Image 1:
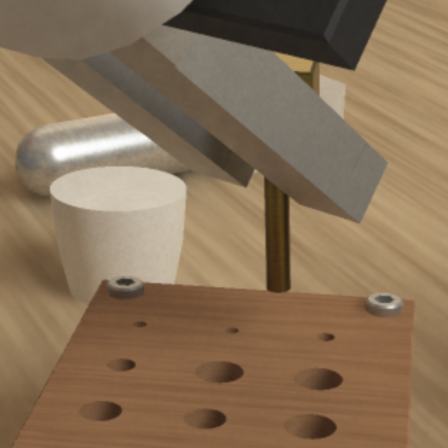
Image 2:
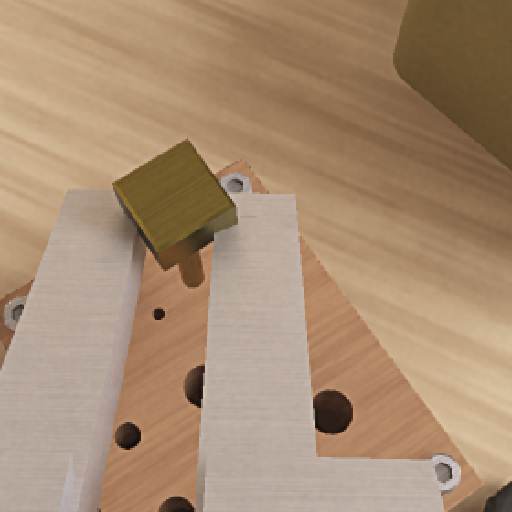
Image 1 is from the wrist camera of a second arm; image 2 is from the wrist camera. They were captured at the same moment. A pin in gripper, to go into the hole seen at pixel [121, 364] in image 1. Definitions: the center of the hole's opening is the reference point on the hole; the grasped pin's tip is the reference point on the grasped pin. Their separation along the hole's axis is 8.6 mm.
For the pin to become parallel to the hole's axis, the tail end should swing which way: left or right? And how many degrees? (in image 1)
3 deg right

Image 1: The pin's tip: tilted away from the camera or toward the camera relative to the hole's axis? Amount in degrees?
0 deg

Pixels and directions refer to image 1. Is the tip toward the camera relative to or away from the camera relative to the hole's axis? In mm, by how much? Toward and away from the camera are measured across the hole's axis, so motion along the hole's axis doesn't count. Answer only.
12.2 mm away

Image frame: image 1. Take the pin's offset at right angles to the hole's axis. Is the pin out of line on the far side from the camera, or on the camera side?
On the far side from the camera, 12.2 mm.

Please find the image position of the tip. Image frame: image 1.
(278, 288)

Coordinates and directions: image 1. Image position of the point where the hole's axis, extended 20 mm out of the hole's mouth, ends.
(117, 249)

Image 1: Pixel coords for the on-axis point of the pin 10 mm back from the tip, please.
(277, 231)

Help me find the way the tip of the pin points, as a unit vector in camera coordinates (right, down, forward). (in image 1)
[0.02, 0.86, 0.51]

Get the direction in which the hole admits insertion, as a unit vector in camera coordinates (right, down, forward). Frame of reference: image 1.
[-0.03, 0.86, 0.51]

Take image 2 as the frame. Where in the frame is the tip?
(193, 277)

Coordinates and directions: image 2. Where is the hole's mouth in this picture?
(127, 436)

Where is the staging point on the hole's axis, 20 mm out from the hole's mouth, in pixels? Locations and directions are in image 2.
(115, 411)

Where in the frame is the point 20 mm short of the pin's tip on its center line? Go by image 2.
(183, 237)

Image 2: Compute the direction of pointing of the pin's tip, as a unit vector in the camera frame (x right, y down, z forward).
[0.03, 0.39, 0.92]

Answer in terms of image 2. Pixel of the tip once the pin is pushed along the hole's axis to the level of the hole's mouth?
(194, 292)

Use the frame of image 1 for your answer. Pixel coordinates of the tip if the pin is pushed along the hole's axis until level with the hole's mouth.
(277, 334)

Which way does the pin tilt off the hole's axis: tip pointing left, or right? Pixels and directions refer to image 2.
Right

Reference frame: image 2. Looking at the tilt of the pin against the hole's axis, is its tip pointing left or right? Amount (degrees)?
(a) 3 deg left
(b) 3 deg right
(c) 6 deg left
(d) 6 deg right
b
